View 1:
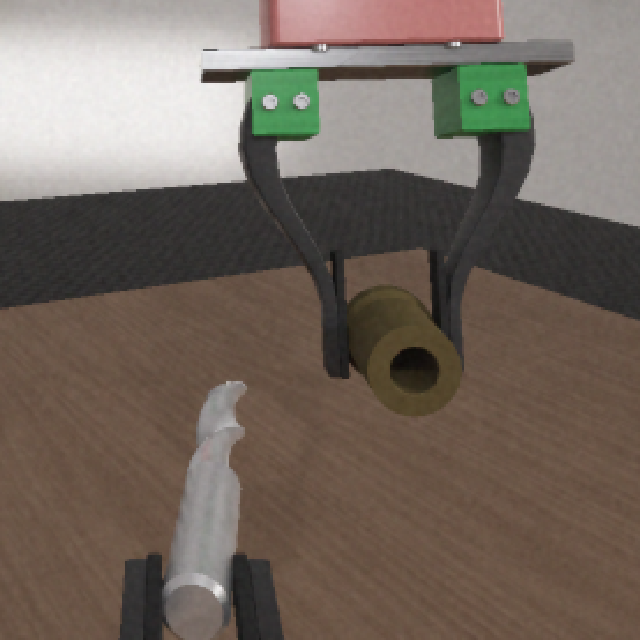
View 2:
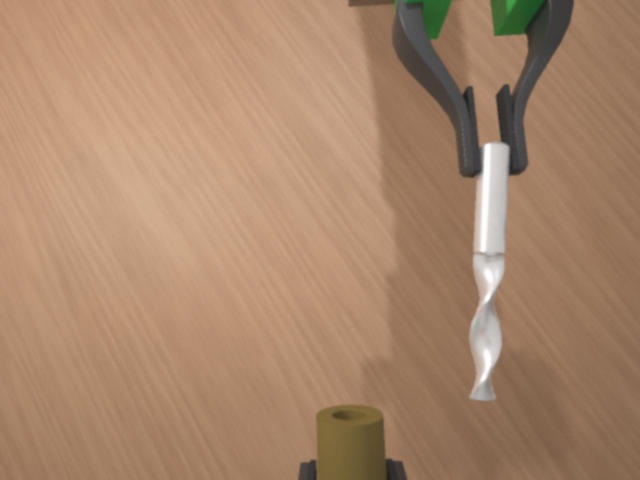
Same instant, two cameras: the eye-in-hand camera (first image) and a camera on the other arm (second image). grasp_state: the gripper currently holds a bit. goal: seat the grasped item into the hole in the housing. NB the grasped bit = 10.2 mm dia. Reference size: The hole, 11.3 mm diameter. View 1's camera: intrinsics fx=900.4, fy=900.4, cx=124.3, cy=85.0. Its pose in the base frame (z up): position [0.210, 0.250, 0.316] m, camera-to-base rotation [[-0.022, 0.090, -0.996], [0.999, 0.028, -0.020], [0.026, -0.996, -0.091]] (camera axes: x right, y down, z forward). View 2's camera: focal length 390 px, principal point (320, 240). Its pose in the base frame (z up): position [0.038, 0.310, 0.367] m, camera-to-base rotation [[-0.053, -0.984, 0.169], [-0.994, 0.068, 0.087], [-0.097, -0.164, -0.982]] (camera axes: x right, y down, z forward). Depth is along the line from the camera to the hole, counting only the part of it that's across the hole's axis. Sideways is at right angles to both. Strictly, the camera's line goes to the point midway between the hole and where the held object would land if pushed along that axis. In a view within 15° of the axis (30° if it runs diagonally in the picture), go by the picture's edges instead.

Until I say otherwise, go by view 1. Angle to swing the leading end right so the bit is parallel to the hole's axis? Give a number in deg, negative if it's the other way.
-5

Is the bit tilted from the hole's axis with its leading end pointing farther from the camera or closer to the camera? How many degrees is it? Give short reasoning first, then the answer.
Leading end at (226, 393)
50 mm back along its center line: (211, 492)
If it were straight, that would be at (244, 502)
The difference has a component of 21.3 px closer to the camera
At about 5.5 px/mm, that's 21.3 / 5.5 = 3.9 mm
Its back end leans asin(3.9 / 50) = 4° that way, so its leading end points farther from the camera
Final answer: Farther, 4 deg
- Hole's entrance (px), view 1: (414, 371)
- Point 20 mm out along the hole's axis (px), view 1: (440, 405)
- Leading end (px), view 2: (482, 398)
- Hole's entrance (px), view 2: (349, 414)
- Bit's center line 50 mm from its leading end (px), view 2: (489, 248)
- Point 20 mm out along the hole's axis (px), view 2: (347, 351)
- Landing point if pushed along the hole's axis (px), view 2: (483, 408)
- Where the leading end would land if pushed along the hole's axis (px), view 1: (225, 387)
